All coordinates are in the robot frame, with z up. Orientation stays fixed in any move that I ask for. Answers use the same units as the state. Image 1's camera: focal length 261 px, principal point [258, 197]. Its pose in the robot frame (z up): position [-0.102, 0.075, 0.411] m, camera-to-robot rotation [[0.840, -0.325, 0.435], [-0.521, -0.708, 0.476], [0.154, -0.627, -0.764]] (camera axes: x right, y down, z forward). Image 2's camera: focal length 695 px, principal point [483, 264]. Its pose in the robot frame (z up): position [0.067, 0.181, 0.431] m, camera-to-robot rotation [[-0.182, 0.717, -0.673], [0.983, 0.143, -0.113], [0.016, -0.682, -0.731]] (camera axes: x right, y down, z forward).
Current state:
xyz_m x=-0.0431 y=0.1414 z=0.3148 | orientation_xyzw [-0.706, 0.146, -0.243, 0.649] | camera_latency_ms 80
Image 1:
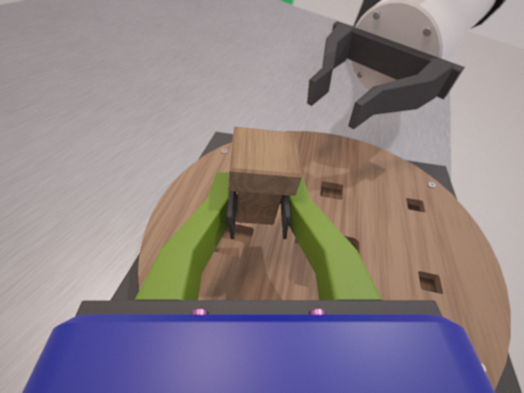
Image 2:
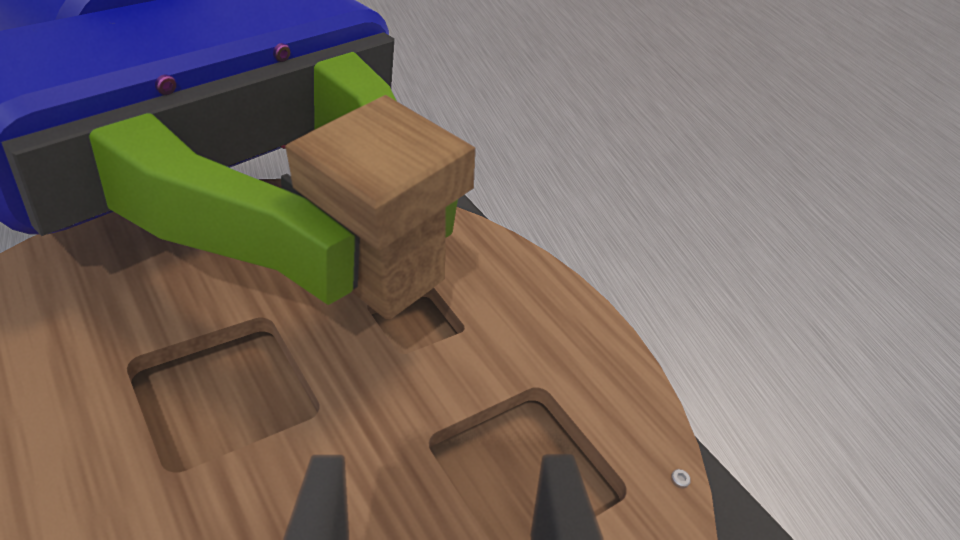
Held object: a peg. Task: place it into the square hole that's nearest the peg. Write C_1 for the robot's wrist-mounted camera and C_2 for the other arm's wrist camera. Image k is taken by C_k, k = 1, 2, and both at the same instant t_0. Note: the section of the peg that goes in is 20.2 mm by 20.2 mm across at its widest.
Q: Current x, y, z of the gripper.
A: x=-0.0431 y=0.1414 z=0.3148
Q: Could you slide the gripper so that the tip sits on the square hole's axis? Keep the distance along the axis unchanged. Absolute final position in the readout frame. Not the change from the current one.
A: x=-0.0562 y=0.1466 z=0.3127
